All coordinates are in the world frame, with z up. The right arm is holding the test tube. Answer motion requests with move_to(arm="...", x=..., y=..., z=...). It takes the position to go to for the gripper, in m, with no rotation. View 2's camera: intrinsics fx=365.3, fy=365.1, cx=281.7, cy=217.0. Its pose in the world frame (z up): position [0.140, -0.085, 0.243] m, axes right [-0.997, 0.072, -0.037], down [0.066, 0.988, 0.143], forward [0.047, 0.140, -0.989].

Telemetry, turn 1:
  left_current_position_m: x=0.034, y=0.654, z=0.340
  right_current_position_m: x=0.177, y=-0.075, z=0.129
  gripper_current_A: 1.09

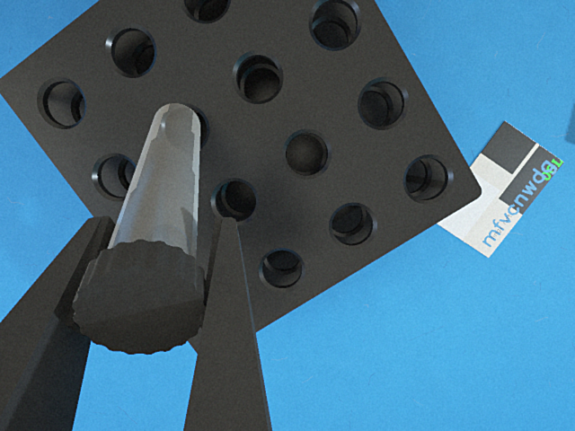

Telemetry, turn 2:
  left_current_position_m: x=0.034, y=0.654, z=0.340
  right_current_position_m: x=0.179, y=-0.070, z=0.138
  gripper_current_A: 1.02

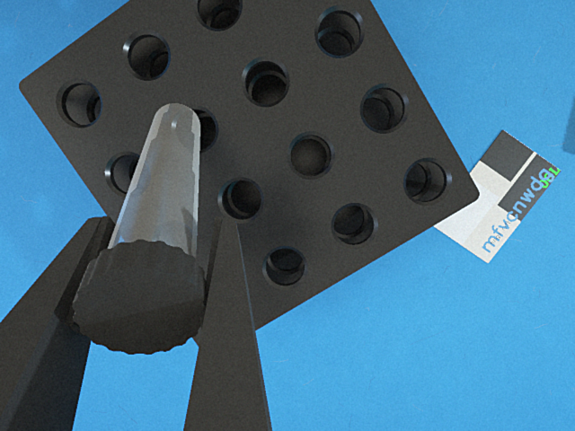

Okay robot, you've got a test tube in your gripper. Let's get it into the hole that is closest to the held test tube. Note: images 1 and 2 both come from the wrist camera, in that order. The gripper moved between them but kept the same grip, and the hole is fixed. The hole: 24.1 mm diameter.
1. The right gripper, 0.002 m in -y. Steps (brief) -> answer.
Now at x=0.179, y=-0.070, z=0.138
Move by x=0.000, y=-0.002, z=0.000
x: 0.179 + 0.000 = 0.179
y: -0.070 - 0.002 = -0.072
z: 0.138 + 0.000 = 0.138
=> move_to(arm="right", x=0.179, y=-0.072, z=0.138)
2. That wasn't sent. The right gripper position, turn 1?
x=0.177, y=-0.075, z=0.129
